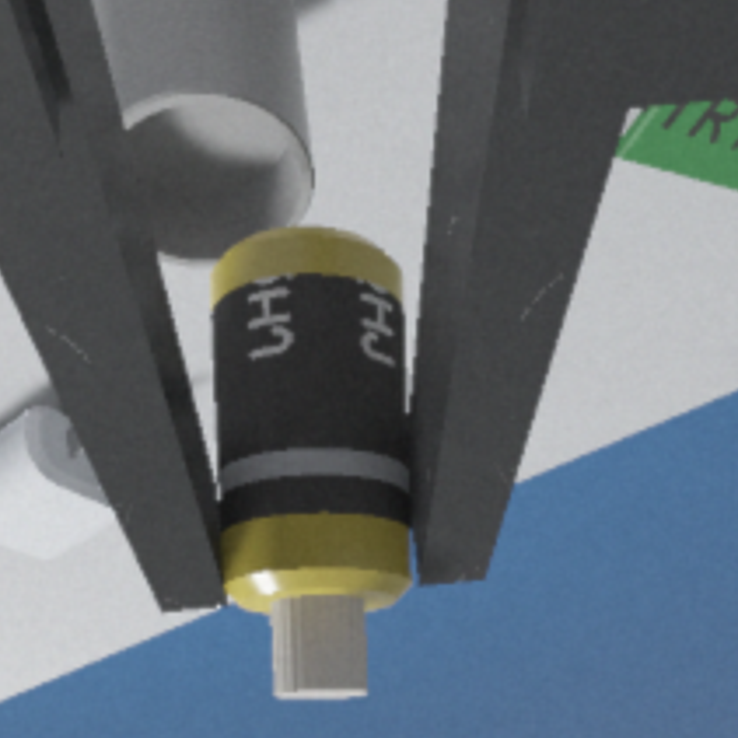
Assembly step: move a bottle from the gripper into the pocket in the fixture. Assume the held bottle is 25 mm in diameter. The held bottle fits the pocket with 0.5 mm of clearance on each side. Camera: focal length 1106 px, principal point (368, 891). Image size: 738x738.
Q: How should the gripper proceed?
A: Swing the bottle's back end 4 degrees right and 15 degrees toward the camera, pivoting on its leading end. Move the bottle 12 mm left and 2 mm away from the camera. Then guide it straight in.
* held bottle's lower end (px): (306, 266)
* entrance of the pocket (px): (203, 189)
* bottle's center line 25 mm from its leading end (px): (313, 466)
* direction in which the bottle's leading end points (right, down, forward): [-0.03, -1.00, -0.09]
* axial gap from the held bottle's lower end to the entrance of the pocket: 14 mm
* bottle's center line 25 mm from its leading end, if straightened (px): (327, 444)
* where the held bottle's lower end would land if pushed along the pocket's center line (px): (295, 172)
